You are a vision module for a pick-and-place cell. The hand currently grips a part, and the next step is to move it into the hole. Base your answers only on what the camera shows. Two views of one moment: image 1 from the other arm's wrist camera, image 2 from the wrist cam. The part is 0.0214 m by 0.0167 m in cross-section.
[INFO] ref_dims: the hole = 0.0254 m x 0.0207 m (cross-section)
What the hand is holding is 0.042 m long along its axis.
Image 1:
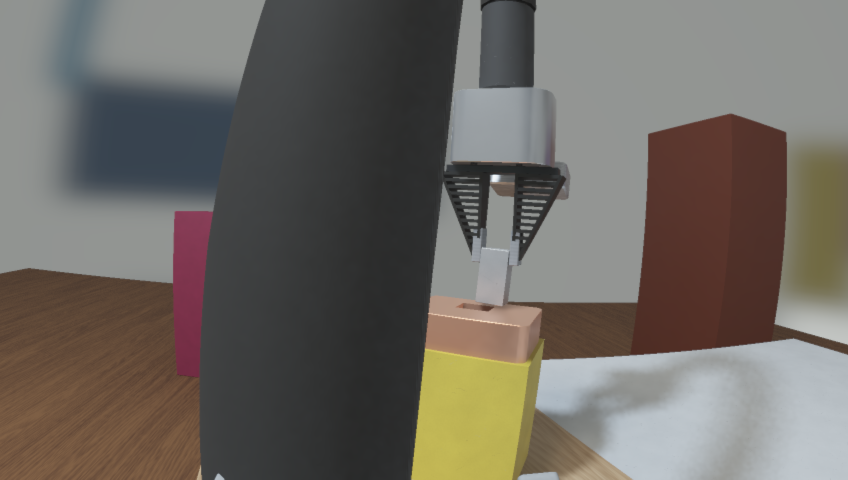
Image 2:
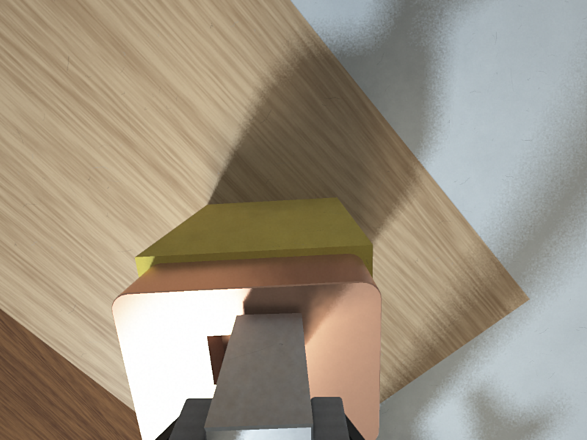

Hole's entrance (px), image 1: (475, 307)
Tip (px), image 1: (491, 302)
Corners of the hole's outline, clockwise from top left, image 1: (455, 307), (463, 302), (495, 306), (488, 311)
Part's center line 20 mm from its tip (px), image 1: (494, 277)
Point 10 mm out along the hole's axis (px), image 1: (476, 293)
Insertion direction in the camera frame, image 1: [-0.06, 1.00, 0.05]
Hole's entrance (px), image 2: (245, 359)
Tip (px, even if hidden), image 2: (269, 335)
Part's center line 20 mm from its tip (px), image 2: (266, 380)
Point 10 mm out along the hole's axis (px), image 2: (240, 381)
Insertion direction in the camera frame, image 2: [0.00, -0.25, 0.97]
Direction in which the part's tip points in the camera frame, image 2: [-0.03, -0.23, 0.97]
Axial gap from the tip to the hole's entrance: 3 mm
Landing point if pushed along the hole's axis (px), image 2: (270, 330)
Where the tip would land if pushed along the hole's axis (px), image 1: (491, 306)
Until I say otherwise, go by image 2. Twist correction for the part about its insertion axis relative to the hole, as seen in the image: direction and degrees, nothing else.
counterclockwise 2°
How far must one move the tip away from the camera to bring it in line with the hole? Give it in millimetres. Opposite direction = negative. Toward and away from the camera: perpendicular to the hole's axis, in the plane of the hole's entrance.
13
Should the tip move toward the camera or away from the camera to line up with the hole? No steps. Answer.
Away
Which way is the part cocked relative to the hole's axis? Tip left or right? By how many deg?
2° left
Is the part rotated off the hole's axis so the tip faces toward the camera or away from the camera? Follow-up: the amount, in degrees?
1° away
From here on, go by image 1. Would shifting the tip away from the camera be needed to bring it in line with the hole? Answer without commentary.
No
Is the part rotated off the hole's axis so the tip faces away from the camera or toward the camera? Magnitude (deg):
1° toward
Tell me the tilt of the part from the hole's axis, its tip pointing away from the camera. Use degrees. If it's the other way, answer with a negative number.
-1
